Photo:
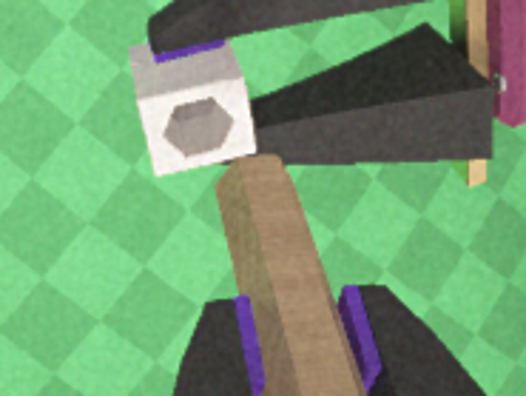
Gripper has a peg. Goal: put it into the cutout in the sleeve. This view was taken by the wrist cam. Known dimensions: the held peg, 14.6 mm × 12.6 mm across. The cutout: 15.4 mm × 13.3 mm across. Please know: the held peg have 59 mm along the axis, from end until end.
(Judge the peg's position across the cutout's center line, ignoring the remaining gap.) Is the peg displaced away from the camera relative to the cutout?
No

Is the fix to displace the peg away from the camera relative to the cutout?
Yes

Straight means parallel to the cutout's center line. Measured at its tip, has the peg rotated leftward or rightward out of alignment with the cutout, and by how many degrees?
Rightward, 2°

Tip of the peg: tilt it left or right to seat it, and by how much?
Left by 2°

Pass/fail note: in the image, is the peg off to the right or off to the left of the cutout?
Off to the right

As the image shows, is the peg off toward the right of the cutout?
Yes

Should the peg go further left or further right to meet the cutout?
left

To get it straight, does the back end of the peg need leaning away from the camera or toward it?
Toward the camera

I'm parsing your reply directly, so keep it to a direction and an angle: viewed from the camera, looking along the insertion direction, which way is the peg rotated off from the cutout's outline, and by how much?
clockwise 13°
